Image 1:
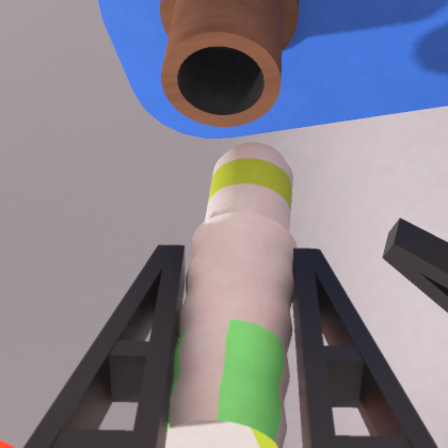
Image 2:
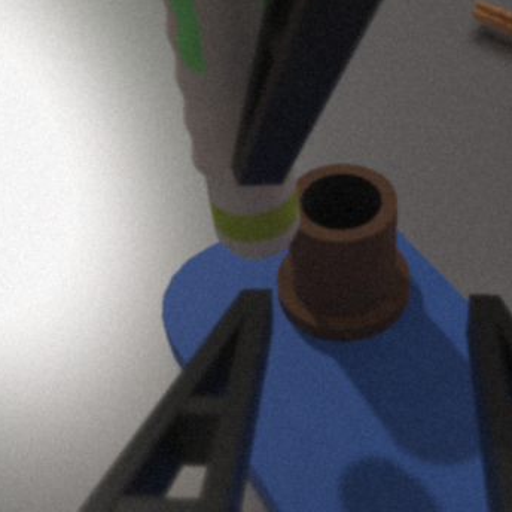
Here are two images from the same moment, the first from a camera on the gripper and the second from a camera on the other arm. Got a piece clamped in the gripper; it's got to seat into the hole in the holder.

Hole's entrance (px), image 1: [220, 81]
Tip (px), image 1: [254, 165]
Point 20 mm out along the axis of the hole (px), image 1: [205, 206]
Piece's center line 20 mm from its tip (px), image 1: [238, 296]
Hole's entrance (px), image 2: [341, 200]
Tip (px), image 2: [259, 236]
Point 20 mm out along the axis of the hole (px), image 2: [337, 71]
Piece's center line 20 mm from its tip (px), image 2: [238, 98]
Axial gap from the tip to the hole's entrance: 1.8 mm
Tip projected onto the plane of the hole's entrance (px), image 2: [260, 246]
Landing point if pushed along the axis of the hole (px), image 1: [255, 155]

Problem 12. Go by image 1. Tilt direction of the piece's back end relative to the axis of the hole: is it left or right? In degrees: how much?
Left, 2 degrees

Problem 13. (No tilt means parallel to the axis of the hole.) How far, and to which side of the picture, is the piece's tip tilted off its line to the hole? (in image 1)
2° to the right

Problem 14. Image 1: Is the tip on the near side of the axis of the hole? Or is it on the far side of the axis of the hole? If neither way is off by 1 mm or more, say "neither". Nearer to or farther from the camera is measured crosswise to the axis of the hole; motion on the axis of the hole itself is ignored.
Far side

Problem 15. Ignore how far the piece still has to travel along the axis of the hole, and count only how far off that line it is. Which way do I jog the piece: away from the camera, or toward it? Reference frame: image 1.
toward

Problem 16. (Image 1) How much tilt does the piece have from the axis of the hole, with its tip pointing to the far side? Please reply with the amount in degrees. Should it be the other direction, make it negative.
-1

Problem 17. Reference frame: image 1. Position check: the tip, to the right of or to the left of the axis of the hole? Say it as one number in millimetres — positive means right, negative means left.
5.0

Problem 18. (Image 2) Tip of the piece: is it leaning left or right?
Right.

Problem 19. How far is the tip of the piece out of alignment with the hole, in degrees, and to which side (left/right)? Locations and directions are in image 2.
2 degrees, right
